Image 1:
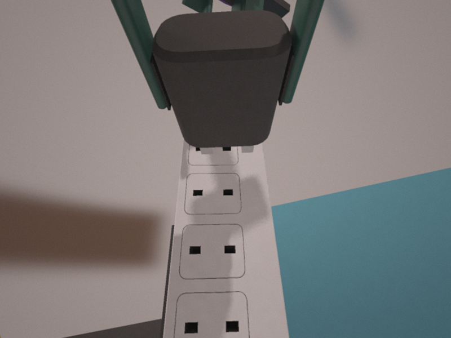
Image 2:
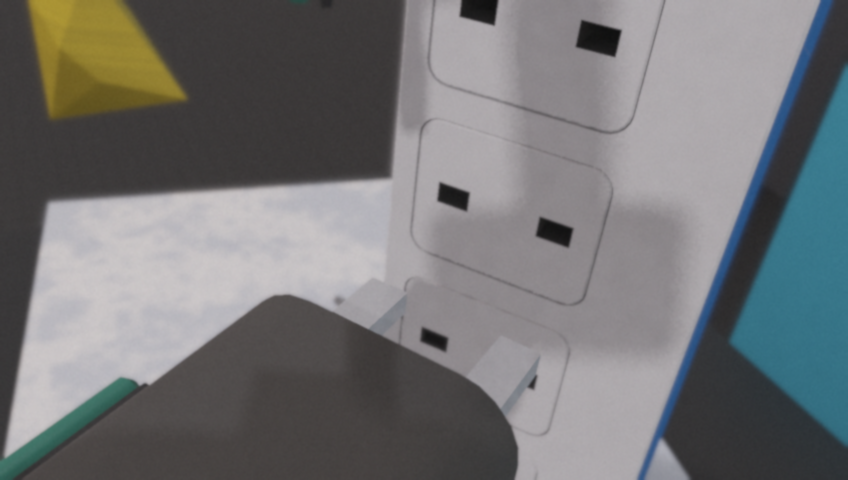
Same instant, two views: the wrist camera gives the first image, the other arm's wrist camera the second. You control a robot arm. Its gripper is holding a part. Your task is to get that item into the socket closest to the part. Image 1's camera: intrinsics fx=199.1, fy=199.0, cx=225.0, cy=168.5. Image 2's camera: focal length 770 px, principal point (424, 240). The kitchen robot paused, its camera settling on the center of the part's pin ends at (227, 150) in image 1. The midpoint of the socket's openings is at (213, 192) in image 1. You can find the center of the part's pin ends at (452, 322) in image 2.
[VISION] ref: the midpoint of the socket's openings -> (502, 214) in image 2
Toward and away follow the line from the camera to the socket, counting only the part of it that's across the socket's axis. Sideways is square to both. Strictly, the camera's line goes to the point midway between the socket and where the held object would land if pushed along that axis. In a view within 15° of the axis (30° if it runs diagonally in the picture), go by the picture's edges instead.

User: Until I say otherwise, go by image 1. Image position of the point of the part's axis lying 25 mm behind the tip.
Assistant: (225, 119)
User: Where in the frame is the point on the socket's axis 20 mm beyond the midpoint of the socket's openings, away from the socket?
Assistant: (211, 180)
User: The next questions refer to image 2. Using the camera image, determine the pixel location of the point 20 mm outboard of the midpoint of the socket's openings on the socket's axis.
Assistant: (459, 262)
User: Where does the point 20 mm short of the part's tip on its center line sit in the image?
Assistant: (376, 402)
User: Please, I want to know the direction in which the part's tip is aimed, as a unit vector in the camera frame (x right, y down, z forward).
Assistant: [0.52, -0.44, 0.74]
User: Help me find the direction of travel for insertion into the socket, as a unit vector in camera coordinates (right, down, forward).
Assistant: [0.47, -0.46, 0.75]
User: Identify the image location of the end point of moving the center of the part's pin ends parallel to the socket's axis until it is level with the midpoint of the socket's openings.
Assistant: (552, 198)
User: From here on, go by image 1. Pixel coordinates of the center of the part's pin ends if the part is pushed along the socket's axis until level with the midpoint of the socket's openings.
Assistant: (225, 183)
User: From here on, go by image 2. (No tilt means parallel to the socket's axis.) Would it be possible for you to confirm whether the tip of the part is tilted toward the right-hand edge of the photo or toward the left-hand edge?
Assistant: It is tilted toward the right-hand edge.
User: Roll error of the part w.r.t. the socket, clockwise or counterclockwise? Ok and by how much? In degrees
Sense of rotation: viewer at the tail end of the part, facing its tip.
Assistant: 0°
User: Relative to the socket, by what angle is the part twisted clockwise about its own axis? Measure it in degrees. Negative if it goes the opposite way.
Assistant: 0
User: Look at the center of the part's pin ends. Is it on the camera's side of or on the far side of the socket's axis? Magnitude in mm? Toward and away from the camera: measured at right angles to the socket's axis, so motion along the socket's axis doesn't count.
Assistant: 10.2 mm to the camera's side
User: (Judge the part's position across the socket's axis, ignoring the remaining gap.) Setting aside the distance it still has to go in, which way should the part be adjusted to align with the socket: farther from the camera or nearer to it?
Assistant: Farther
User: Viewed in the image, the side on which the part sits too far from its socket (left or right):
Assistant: Right
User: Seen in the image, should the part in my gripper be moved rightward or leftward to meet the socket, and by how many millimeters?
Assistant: Leftward, 5.5 mm
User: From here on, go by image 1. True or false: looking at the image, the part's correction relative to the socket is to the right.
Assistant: False
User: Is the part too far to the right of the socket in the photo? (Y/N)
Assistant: Y
